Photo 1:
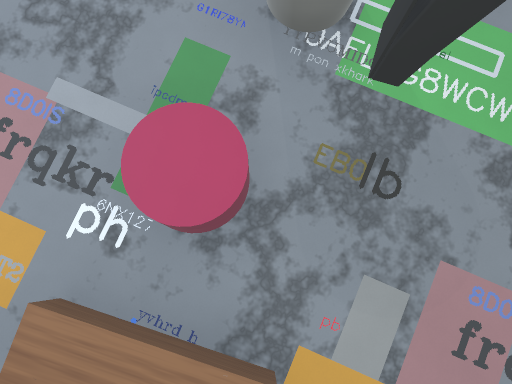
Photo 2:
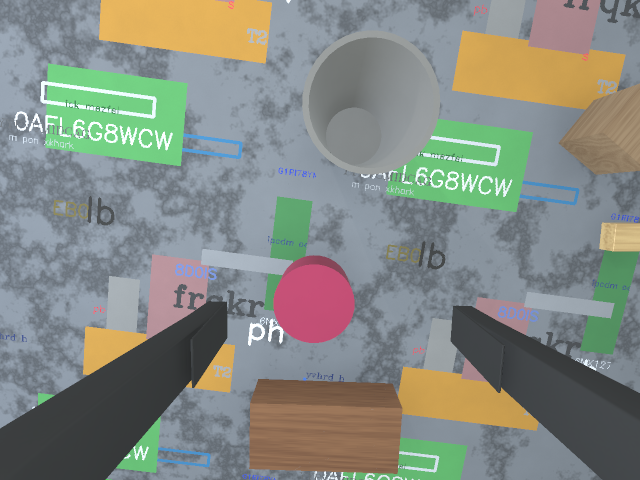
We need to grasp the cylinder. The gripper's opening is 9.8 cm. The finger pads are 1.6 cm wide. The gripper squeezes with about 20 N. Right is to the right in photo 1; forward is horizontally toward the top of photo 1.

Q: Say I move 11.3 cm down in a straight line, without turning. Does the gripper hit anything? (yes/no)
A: no
